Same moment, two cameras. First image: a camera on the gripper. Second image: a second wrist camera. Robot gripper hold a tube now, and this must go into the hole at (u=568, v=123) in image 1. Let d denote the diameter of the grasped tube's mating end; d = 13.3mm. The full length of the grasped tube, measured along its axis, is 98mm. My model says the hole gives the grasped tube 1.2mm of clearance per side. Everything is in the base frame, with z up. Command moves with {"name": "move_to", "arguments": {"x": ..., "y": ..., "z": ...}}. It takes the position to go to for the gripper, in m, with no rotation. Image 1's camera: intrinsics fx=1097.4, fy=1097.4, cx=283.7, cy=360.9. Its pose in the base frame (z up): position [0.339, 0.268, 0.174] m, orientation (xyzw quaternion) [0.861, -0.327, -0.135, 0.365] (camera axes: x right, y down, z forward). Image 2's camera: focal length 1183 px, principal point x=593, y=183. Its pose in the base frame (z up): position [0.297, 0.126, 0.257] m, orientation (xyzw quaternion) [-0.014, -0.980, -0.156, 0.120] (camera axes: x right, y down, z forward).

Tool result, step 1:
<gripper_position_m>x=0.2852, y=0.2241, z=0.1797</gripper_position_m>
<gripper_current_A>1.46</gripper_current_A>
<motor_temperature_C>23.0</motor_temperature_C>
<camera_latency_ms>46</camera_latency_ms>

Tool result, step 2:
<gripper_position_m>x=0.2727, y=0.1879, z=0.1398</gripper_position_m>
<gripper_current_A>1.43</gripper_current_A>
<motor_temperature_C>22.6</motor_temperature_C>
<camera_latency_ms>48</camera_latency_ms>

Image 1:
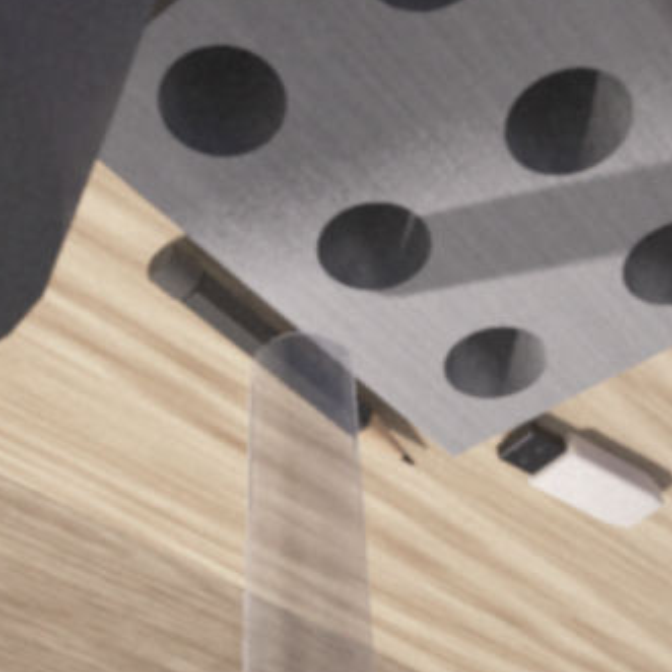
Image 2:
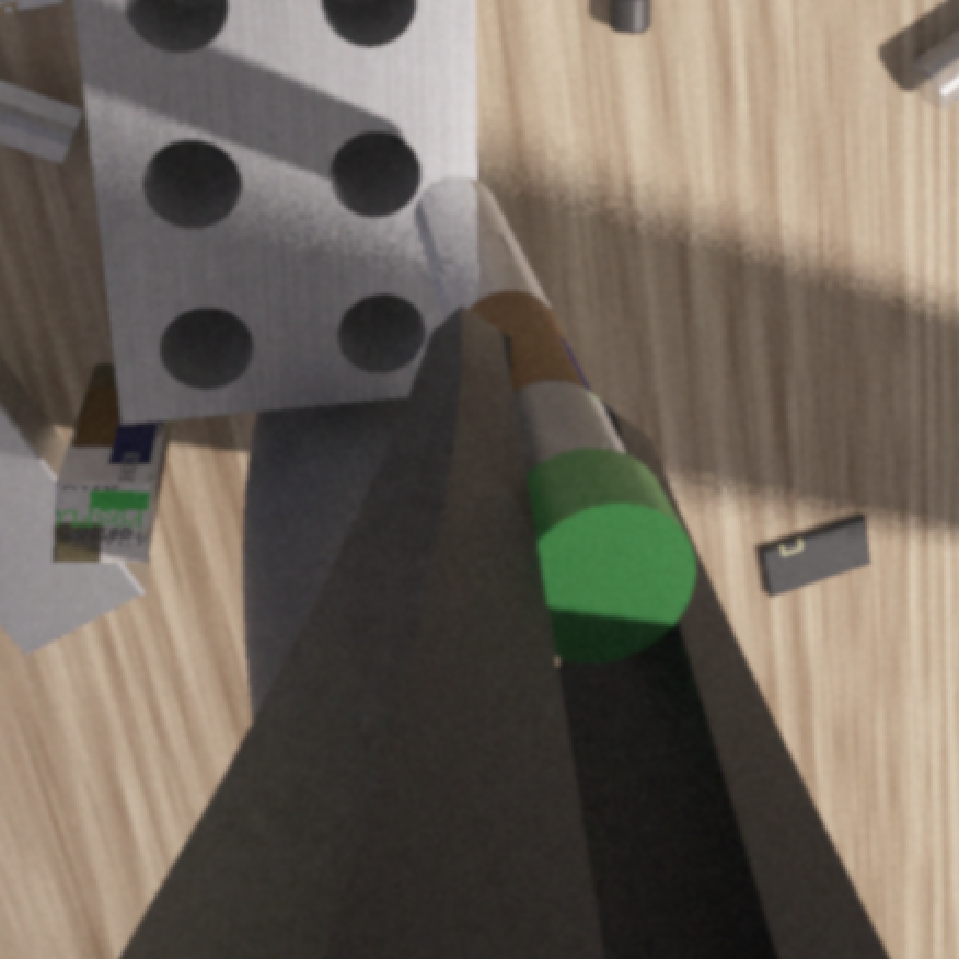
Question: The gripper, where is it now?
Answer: x=0.2727, y=0.1879, z=0.1398

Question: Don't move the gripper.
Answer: {"name": "move_to", "arguments": {"x": 0.2727, "y": 0.1879, "z": 0.1398}}

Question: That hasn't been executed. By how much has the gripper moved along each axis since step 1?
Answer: x=-0.0125, y=-0.0362, z=-0.0399

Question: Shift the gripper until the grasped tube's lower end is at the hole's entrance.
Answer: {"name": "move_to", "arguments": {"x": 0.3140, "y": 0.1854, "z": 0.1235}}
